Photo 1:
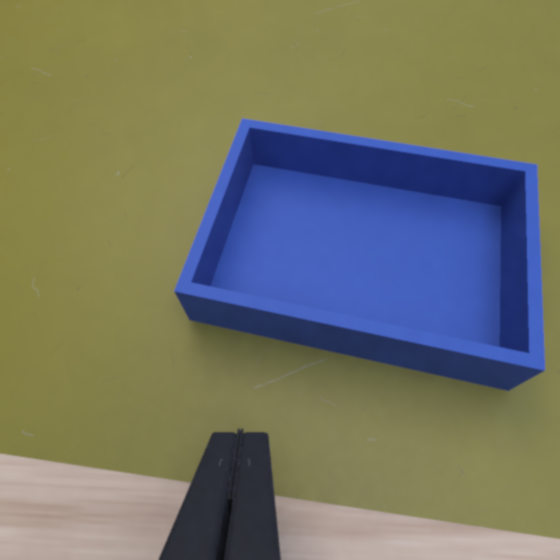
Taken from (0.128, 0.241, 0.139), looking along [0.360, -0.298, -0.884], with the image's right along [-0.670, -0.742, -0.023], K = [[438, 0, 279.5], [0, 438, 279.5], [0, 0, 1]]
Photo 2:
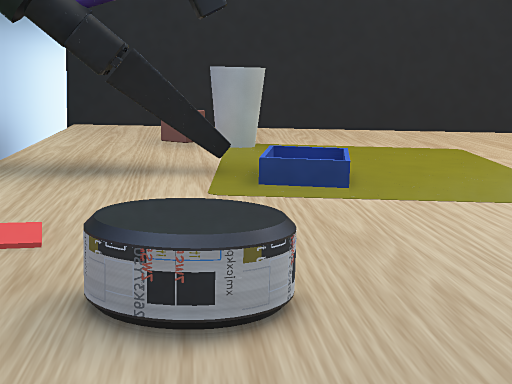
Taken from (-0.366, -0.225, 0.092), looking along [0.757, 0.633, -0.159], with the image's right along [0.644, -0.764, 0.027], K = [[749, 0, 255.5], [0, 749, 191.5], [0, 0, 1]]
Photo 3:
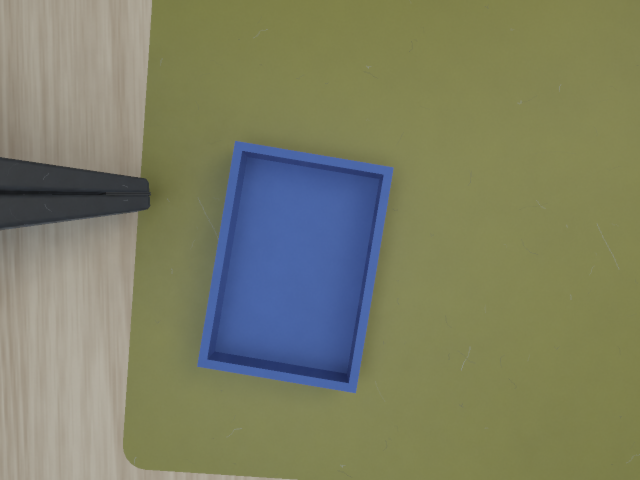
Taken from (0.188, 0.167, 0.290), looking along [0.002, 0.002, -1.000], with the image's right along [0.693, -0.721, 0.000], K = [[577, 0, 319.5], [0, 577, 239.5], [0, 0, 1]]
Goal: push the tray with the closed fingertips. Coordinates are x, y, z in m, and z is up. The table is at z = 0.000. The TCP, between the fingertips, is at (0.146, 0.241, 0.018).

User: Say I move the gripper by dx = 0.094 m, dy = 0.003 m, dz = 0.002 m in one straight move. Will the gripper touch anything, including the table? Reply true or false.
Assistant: false

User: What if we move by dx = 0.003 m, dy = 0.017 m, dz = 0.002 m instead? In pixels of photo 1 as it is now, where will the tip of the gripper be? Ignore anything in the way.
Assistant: (179, 492)

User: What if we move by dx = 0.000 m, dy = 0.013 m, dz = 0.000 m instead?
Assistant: (202, 490)

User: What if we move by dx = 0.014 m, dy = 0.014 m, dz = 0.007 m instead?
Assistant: (157, 444)

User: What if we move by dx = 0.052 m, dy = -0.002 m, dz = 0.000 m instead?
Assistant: (139, 312)
